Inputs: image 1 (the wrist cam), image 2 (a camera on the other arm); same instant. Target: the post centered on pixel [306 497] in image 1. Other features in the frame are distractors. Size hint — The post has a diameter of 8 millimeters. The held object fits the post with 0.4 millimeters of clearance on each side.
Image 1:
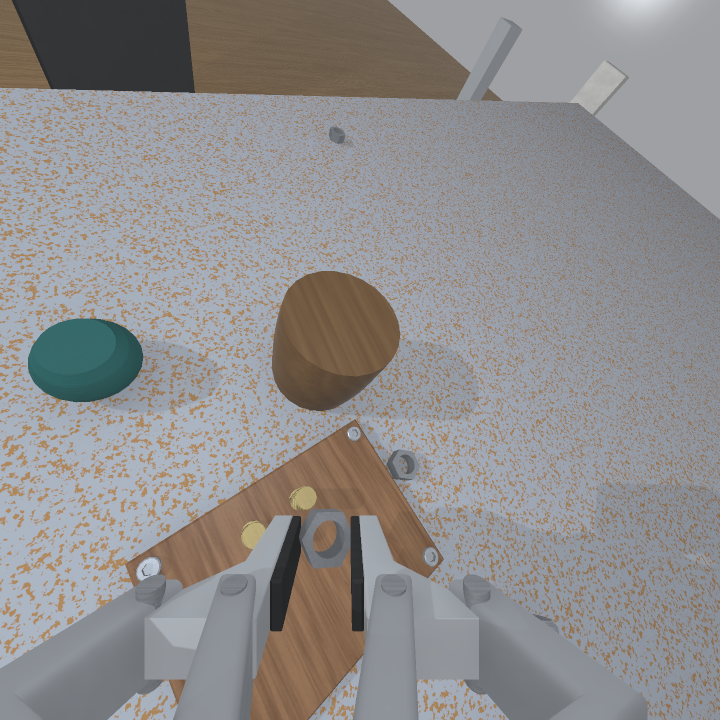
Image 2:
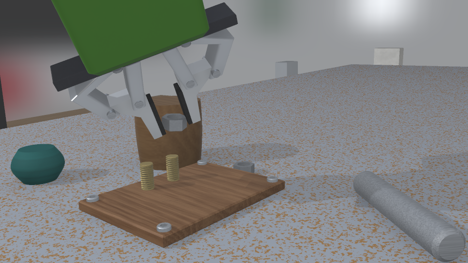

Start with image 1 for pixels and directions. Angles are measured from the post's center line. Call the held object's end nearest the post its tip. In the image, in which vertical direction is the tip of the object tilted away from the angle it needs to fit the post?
Up
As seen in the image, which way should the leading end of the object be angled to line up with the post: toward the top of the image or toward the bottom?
bottom
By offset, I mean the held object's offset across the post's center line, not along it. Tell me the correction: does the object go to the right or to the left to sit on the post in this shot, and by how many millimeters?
To the left, 1.2 millimeters
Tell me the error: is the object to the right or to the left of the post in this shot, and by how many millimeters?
To the right, 1.2 millimeters
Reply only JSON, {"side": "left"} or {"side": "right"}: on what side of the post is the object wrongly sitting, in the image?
{"side": "right"}
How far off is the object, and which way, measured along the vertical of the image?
9.9 mm toward the bottom
